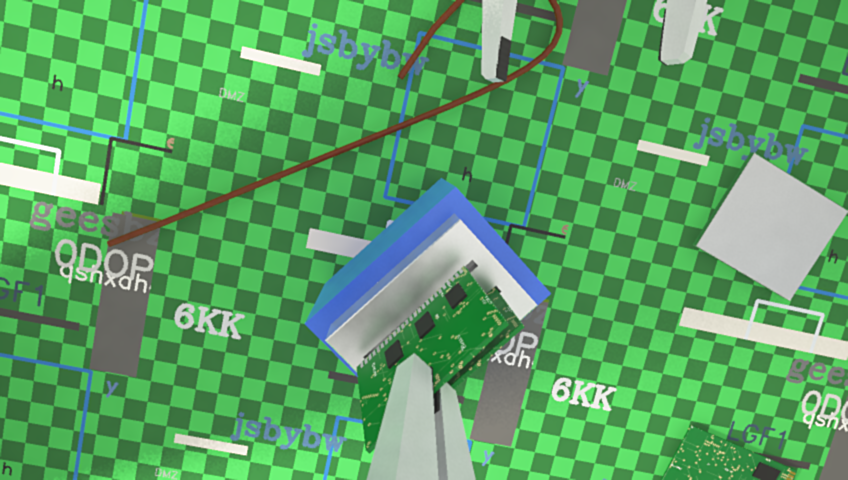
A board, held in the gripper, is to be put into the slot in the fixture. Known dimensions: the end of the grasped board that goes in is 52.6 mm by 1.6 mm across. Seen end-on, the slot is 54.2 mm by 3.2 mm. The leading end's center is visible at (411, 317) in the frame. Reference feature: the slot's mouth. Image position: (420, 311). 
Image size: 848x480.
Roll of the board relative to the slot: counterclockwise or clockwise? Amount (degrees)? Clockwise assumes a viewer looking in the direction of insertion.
counterclockwise, 2°
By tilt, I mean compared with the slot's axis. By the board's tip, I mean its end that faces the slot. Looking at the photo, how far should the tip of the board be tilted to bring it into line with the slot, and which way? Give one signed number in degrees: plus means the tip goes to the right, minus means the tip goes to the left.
5°
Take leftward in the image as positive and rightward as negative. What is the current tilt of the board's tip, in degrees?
5°
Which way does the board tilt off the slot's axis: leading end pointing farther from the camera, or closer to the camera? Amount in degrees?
closer, 7°
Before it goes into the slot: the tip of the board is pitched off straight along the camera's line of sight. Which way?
Toward the lens
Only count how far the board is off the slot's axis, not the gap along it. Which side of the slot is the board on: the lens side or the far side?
the lens side
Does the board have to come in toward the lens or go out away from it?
out
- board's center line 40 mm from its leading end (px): (430, 371)
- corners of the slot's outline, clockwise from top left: (363, 357), (472, 259), (478, 265), (369, 363)
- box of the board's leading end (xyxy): [357, 266, 465, 368]
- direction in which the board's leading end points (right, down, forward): [-0.16, -0.26, 0.95]
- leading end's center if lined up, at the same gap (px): (421, 318)
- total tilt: 9°
